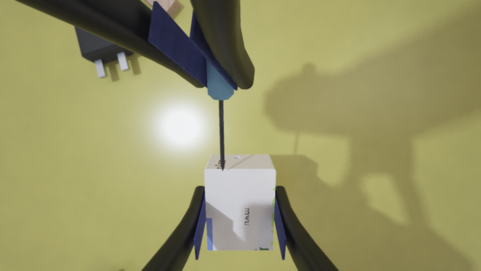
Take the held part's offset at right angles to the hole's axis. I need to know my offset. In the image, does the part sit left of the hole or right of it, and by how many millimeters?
Left of it, 7 mm

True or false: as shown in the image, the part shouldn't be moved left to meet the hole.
True

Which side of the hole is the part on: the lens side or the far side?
the lens side

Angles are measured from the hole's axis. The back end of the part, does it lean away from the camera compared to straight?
No

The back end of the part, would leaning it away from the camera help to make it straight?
Yes
